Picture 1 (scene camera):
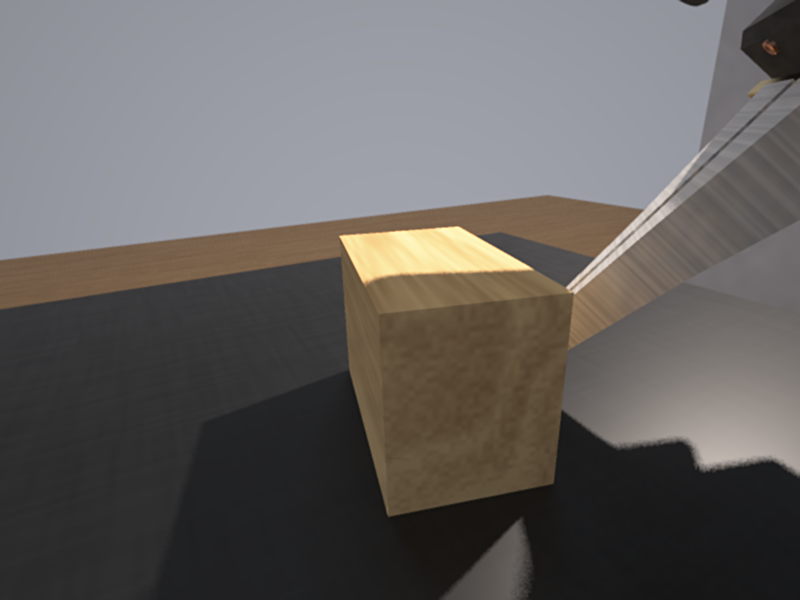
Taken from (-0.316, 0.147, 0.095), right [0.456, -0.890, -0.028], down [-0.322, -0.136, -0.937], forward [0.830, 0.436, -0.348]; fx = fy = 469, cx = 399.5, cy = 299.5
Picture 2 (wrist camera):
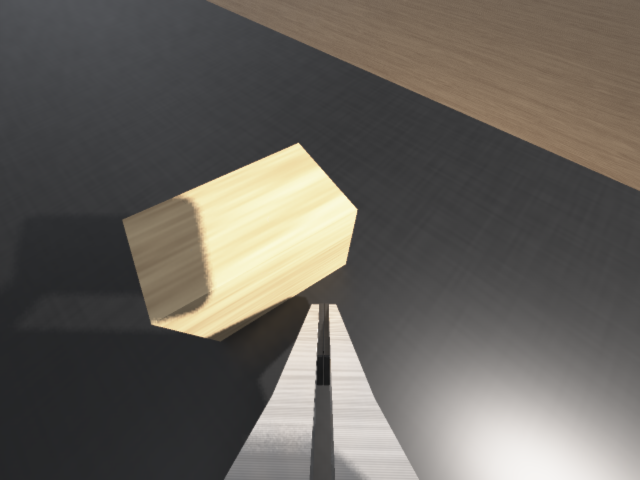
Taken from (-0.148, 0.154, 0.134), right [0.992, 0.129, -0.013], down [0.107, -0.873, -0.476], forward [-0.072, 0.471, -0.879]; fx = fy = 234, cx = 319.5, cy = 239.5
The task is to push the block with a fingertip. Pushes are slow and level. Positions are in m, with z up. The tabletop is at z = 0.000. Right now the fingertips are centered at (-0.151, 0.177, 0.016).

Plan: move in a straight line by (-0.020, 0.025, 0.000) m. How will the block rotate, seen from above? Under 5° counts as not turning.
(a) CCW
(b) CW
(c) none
a

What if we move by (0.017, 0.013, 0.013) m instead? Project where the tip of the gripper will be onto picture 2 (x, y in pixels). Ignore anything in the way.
(362, 285)

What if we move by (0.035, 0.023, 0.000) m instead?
(395, 277)

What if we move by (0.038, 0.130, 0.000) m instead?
(395, 142)
